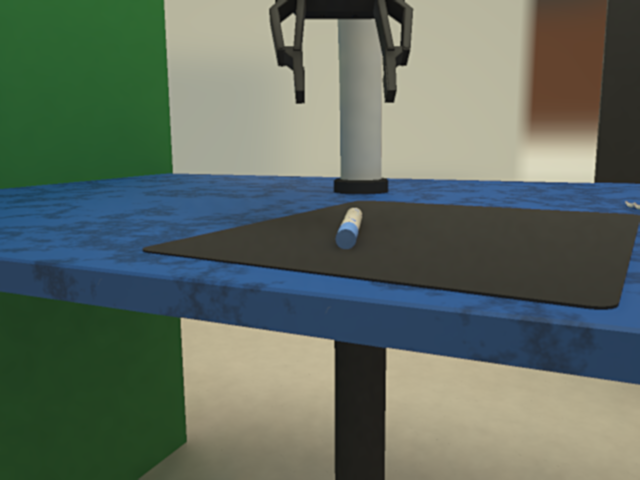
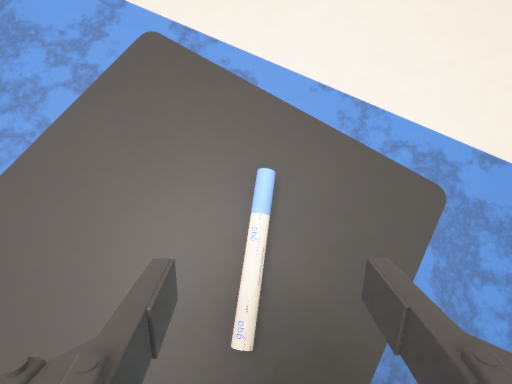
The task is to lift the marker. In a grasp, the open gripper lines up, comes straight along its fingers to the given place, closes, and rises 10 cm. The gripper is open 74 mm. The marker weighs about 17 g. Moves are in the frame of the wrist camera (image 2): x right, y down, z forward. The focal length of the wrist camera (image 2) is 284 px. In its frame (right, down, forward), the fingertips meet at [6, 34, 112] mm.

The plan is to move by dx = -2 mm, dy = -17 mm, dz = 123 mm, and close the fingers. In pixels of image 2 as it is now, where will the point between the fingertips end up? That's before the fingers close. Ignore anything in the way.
[260, 212]

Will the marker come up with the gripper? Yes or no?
Yes

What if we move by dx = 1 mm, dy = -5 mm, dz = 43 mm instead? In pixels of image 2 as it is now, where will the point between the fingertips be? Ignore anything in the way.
[268, 245]

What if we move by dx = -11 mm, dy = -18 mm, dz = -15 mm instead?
[240, 239]

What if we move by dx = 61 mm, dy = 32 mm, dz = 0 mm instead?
[425, 359]

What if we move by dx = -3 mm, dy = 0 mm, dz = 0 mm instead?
[262, 279]

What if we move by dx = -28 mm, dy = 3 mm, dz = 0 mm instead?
[200, 286]

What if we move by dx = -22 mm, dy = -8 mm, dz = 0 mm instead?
[215, 258]

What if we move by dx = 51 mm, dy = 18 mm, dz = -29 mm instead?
[451, 371]
